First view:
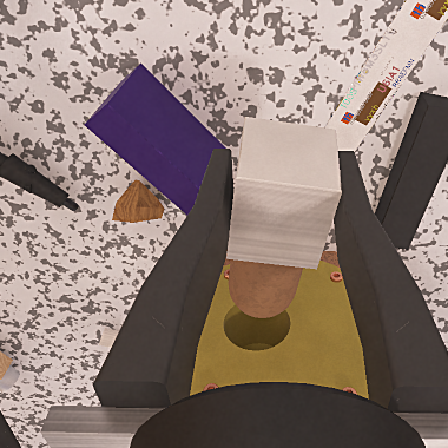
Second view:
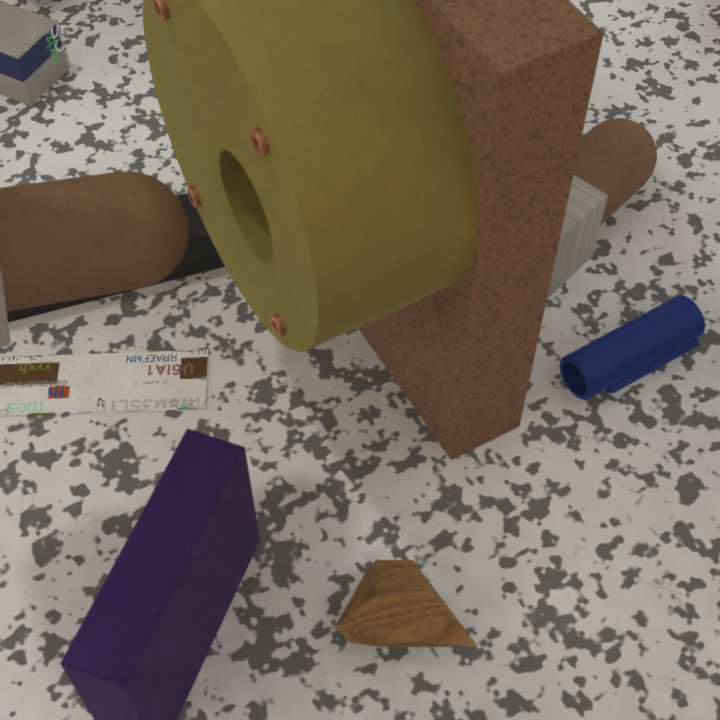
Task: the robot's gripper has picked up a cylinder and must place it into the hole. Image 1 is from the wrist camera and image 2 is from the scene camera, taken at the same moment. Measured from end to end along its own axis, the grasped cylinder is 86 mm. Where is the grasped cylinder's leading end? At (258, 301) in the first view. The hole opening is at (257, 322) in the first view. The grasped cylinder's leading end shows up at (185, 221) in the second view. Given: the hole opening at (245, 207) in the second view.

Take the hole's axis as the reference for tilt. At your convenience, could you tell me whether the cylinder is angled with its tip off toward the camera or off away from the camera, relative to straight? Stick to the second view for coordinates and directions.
Away
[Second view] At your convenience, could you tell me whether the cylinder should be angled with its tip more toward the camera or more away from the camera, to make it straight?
Toward
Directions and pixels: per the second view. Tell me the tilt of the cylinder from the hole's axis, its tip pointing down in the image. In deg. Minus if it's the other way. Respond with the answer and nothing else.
12
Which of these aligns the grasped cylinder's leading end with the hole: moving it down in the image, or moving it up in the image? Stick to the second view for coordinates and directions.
down
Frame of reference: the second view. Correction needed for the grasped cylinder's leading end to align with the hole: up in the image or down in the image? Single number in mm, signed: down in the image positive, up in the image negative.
2
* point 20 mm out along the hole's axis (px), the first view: (256, 291)
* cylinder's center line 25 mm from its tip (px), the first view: (266, 266)
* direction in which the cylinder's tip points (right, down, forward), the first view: [-0.15, 0.72, 0.67]
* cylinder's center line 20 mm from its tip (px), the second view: (106, 234)
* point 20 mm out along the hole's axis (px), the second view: (174, 236)
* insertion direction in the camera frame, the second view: [0.87, -0.40, 0.28]
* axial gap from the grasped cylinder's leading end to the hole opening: 16 mm
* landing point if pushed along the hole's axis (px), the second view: (243, 198)
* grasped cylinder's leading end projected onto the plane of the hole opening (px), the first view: (259, 326)
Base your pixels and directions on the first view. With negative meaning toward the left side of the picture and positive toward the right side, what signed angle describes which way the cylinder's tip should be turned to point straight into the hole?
+7°
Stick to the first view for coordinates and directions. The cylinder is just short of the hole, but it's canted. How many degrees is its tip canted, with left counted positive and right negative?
+7°
